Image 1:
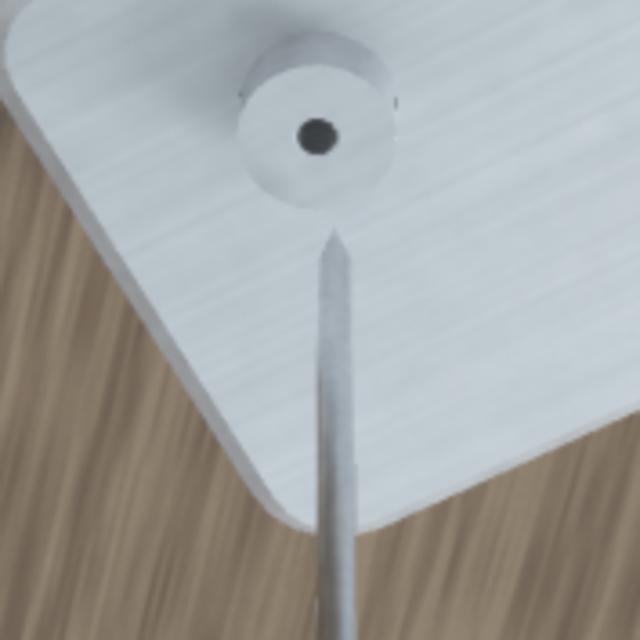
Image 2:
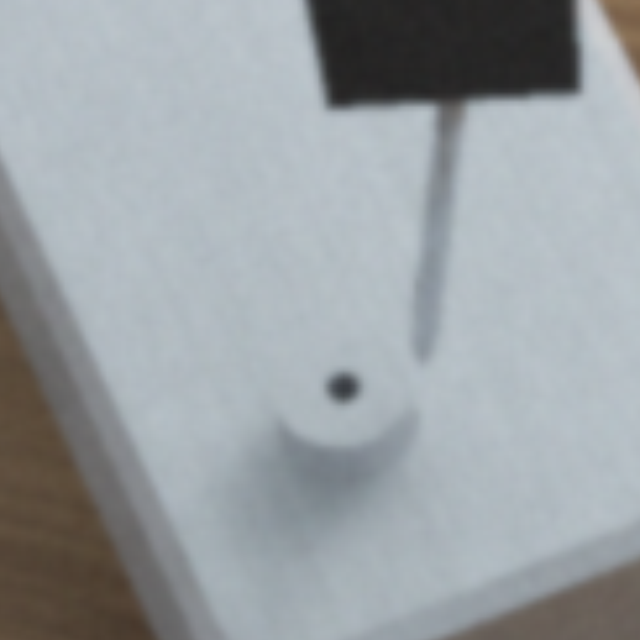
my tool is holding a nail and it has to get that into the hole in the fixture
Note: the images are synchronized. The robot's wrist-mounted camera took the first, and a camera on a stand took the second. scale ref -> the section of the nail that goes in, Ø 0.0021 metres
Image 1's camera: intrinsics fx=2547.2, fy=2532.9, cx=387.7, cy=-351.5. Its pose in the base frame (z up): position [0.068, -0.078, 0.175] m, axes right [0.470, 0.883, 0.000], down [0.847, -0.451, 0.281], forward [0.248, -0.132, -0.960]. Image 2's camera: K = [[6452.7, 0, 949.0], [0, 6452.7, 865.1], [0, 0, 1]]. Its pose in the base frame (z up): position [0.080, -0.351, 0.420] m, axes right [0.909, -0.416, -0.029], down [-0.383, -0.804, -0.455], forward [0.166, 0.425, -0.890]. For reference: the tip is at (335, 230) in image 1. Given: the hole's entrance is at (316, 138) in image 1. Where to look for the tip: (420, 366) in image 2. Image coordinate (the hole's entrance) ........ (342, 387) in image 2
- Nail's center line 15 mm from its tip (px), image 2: (434, 249)
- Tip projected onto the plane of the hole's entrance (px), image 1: (335, 219)
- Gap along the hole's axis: 0.0013 m
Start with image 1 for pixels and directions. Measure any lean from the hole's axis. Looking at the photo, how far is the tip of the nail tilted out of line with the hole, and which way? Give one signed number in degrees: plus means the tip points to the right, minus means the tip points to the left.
-2°
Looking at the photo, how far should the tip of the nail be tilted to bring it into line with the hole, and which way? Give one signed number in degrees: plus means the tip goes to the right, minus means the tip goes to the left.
2°
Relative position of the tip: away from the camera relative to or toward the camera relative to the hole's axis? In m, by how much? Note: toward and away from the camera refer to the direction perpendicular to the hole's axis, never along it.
0.0055 m away
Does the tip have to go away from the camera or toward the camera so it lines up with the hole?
Toward
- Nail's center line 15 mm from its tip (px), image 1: (335, 403)
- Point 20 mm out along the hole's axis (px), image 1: (306, 314)
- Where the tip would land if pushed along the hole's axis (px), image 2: (422, 376)
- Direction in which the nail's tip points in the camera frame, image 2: [-0.13, 0.46, 0.88]
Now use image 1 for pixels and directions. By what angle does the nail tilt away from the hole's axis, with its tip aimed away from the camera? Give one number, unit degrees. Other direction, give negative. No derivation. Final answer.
-9
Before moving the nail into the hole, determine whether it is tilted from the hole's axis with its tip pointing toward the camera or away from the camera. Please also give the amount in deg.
9° toward
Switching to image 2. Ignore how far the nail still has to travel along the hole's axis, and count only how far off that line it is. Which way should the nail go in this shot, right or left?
It should go left.
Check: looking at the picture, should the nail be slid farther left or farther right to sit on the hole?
Farther left
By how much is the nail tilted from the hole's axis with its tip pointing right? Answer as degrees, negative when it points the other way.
-9
